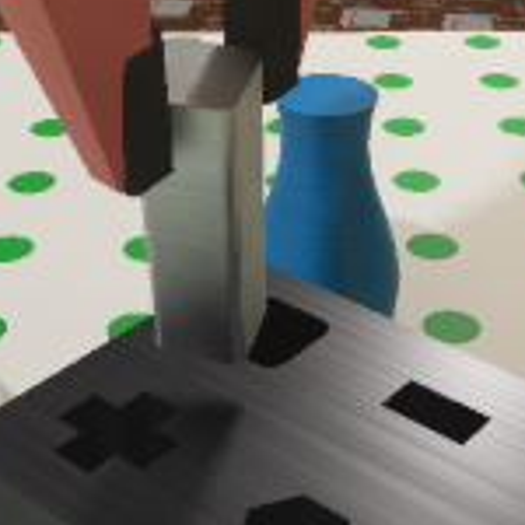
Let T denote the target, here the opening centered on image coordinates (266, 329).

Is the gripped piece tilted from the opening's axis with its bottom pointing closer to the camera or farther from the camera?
farther
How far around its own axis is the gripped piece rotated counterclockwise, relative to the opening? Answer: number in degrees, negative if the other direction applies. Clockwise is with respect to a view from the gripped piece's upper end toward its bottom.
24
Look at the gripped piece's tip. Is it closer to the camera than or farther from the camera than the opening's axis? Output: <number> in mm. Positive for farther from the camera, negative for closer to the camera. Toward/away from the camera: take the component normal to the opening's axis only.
-10.2
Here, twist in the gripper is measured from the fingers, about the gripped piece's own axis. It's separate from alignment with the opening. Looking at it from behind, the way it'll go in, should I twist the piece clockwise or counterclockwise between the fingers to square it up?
clockwise
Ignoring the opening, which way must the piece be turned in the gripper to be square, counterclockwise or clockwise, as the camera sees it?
It must be turned clockwise in the gripper.
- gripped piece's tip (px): (212, 324)
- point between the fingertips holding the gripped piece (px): (201, 127)
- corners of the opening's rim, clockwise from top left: (197, 333), (261, 292), (335, 326), (272, 371)
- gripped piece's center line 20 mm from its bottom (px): (206, 224)
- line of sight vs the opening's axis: 55°
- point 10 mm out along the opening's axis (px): (266, 277)
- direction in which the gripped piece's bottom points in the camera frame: [-0.01, 0.75, 0.66]
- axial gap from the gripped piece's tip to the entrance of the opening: 8.4 mm
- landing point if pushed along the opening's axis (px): (214, 369)
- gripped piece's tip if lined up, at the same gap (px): (266, 285)
